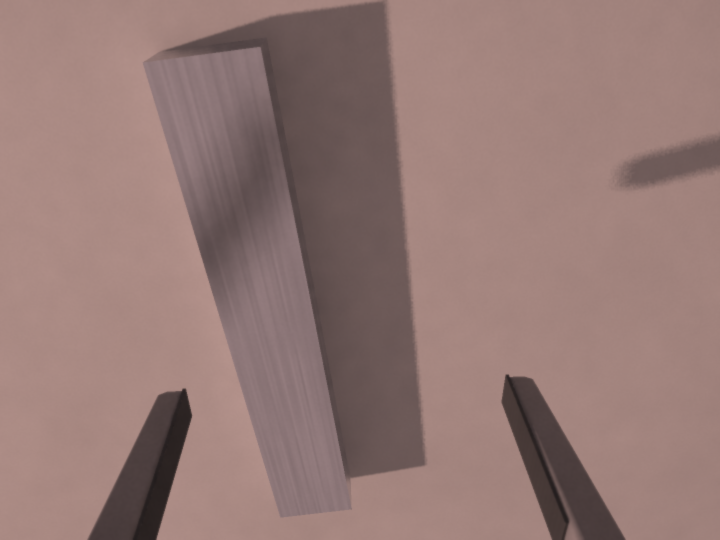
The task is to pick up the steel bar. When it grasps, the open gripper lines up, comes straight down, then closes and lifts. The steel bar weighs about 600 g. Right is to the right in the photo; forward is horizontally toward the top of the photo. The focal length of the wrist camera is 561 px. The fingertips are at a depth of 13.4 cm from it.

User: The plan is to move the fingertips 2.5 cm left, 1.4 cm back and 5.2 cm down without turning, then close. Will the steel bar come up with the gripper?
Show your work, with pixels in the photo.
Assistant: Open fingertips: (152, 324) and (380, 315)
Their height above the table: 0.8 cm
Way in: clear.
The fingers overlap it by 0.7 cm from their tips.
Width at the pads: 2.9 cm
Once gripped, the pads press on it about 5° from head-on.
Weight: about 600 g
Center of mass: (274, 326), 0.3 cm horizontally from the middle of where it's gripped
The pads can hold that.
Answer: Yes.
